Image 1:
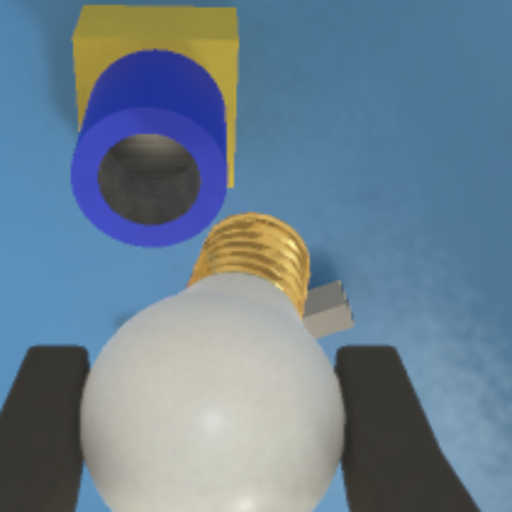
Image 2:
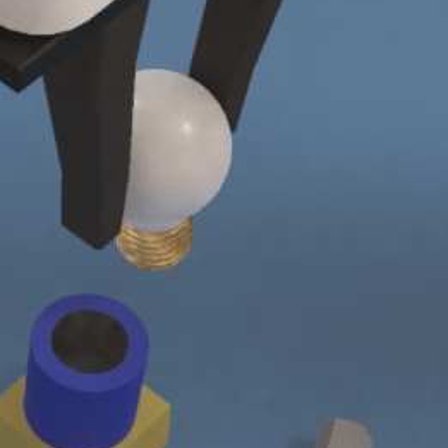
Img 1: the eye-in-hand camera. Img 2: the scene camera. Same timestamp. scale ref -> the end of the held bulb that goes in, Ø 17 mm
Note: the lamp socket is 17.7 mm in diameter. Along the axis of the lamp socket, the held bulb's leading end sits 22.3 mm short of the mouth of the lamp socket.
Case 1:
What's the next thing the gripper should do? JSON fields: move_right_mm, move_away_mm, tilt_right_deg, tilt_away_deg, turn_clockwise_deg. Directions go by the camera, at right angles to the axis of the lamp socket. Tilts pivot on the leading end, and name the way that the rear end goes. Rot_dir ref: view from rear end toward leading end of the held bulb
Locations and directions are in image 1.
{"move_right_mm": -17.5, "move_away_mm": -0.7, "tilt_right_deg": 11, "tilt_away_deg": 0, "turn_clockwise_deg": 0}
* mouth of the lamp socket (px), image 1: (149, 181)
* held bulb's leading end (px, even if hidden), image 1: (256, 258)
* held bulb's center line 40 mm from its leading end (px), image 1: (206, 442)
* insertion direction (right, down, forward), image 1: [0.00, -0.59, 0.81]
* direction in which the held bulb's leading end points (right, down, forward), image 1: [0.18, -0.58, 0.80]
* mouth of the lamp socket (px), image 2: (89, 341)
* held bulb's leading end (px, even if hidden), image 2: (154, 239)
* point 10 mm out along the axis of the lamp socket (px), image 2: (93, 315)
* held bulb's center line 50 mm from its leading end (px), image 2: (154, 108)
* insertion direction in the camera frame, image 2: [-0.08, 0.62, 0.78]
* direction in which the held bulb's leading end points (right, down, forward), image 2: [0.04, 0.50, 0.86]
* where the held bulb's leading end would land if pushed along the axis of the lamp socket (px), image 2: (142, 299)
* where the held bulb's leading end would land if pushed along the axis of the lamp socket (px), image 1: (251, 187)
